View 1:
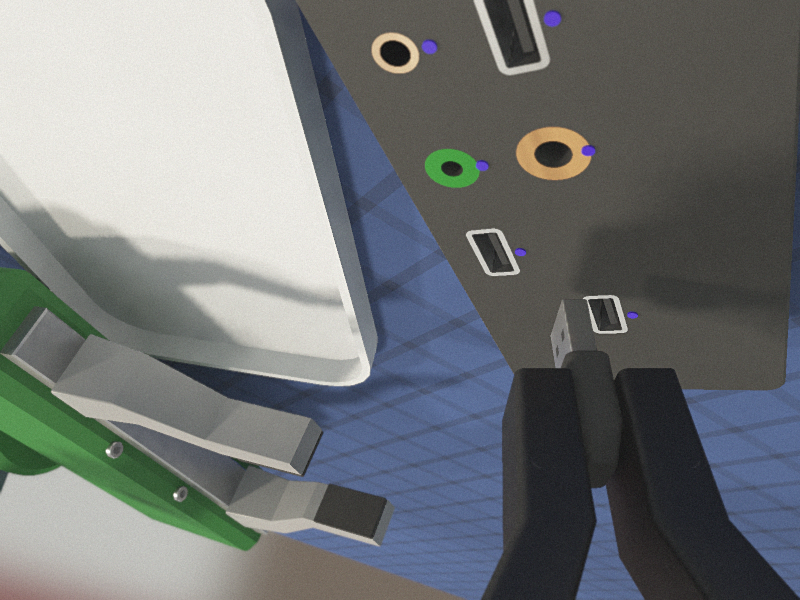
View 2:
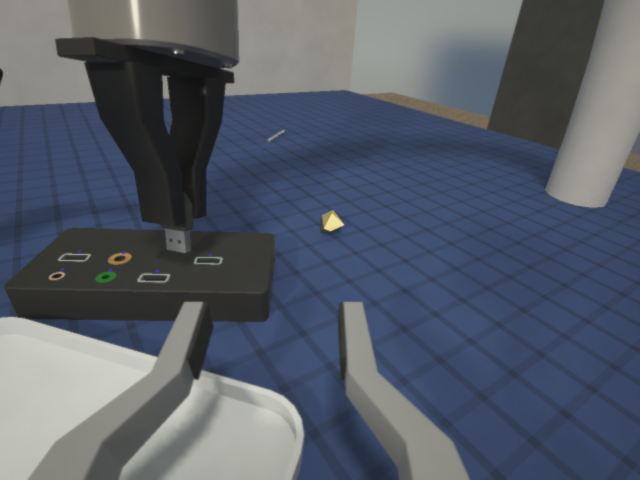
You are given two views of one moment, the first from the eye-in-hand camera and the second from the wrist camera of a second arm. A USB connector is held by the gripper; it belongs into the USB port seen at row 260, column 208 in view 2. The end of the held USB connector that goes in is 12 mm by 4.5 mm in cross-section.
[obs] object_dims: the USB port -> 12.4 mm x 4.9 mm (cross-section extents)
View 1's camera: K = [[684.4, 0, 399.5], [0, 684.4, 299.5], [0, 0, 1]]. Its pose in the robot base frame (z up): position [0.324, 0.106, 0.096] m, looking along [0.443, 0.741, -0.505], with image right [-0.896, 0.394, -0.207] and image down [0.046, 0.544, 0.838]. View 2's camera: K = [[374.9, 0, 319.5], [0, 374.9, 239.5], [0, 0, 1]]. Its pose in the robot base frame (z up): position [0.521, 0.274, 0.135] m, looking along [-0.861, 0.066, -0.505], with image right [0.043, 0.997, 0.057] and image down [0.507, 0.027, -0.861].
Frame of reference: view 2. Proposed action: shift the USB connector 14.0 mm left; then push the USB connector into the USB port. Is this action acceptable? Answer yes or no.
No. That move goes the wrong way. Tilt the USB connector's rear end 4° left and 13° toward the camera, pivoting on its tip. Turn it 23° counterclockwise, as seen from its rear end. Shift the USB connector 14.0 mm right. Then guide it straight in.
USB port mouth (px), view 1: (605, 315)
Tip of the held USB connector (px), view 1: (567, 317)
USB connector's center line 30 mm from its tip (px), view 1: (595, 471)
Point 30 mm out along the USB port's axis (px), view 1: (596, 455)
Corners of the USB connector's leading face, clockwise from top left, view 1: (561, 298), (587, 298), (573, 335), (550, 335)
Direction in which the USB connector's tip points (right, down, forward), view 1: [0.00, -0.80, 0.59]
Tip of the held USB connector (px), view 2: (178, 250)
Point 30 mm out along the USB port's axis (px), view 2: (202, 210)
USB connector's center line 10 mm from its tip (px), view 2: (177, 231)
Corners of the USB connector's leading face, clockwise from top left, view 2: (166, 249), (172, 247), (191, 250), (185, 253)
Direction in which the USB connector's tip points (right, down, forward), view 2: [-0.04, 0.95, 0.30]
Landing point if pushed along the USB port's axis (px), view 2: (181, 264)
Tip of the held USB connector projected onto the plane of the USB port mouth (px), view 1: (571, 278)
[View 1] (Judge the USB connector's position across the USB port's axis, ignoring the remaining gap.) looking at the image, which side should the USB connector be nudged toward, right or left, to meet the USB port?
right
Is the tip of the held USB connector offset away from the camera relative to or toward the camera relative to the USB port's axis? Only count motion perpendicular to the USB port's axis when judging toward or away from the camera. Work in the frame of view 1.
Toward
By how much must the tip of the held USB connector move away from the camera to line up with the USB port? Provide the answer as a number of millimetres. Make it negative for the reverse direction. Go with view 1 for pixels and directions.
12.2
